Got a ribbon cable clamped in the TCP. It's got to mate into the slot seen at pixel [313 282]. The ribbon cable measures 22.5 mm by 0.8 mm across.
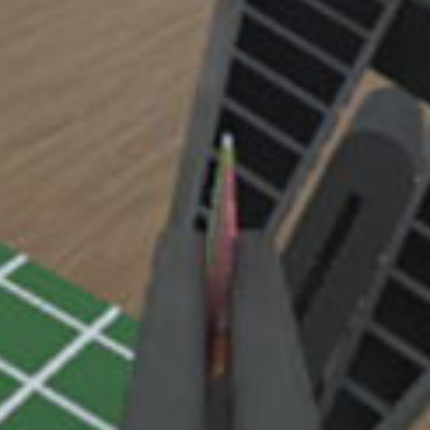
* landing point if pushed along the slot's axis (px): (228, 210)
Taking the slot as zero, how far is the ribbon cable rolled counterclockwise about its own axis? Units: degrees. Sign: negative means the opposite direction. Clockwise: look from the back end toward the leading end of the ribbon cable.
19
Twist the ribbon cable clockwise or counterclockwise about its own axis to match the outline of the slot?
clockwise
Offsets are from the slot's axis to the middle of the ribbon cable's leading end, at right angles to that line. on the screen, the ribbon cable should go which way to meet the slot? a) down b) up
a
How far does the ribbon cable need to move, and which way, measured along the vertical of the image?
7.8 mm toward the bottom
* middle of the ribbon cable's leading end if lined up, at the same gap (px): (303, 307)
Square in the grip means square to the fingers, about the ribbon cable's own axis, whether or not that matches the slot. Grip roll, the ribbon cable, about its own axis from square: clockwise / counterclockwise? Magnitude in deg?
clockwise, 9°
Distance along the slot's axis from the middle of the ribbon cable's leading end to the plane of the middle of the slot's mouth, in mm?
Unclear from nearly end-on: about 0 to 15 mm. A side view would help.
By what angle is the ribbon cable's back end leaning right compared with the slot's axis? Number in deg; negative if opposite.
10
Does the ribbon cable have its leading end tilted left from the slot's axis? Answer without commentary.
yes
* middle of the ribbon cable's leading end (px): (212, 230)
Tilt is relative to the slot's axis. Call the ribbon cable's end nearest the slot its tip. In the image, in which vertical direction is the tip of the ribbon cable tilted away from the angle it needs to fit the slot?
Up
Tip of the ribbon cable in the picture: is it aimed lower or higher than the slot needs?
higher
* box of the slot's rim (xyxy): [262, 192, 364, 374]
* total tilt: 14°
